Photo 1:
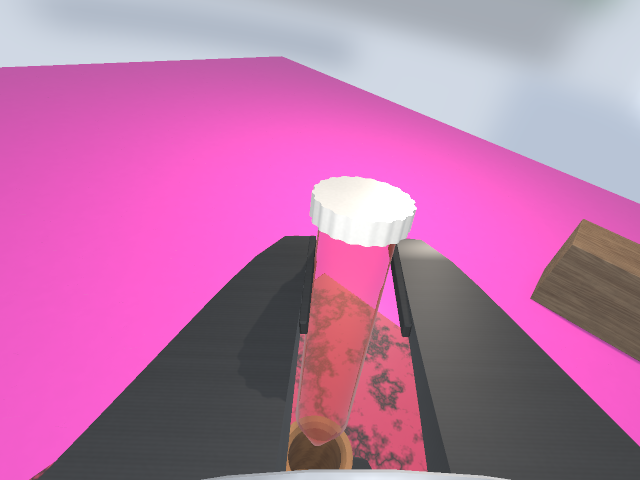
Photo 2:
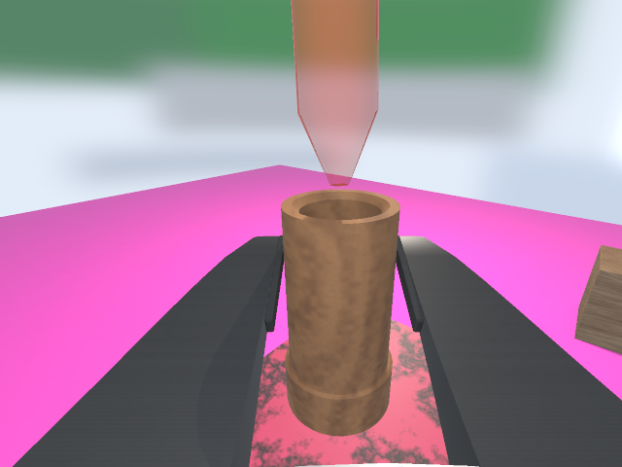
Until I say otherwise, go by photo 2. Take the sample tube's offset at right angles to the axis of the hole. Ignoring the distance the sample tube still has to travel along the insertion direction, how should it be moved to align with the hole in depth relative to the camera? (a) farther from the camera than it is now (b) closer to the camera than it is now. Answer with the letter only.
b
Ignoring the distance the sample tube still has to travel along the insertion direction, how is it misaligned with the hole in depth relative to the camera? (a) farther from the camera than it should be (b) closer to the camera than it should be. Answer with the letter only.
a
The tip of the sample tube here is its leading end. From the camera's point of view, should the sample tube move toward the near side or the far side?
Toward the near side.
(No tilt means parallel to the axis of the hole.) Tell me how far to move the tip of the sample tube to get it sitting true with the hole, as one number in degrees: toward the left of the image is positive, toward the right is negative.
2°
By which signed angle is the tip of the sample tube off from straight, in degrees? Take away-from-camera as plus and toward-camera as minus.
-6°
